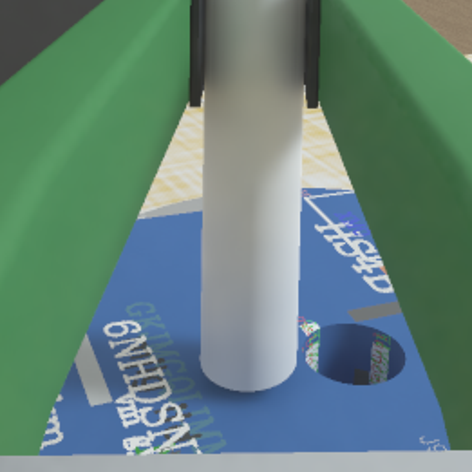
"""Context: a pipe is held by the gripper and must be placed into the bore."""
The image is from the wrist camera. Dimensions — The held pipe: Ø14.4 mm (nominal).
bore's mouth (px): (353, 352)
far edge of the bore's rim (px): (353, 323)
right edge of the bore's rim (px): (405, 357)
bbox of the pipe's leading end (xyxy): [200, 328, 296, 391]
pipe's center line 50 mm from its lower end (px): (255, 32)
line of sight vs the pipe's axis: 55°
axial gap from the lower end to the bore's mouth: 2 mm
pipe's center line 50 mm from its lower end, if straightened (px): (271, 28)
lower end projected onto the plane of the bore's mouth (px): (247, 372)

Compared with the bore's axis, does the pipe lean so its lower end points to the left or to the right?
right

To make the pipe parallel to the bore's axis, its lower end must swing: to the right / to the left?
left

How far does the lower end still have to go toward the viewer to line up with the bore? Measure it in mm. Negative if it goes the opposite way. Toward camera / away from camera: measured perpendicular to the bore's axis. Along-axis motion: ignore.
-7

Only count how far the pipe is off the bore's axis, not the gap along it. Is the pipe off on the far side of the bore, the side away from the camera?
No

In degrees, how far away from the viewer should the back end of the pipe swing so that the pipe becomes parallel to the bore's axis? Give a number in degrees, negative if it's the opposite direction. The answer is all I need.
3

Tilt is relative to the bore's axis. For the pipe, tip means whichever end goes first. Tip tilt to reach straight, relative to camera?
3° toward the camera.

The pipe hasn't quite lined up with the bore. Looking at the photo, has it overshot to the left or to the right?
It has overshot to the left.

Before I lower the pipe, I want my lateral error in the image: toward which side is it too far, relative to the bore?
The left.
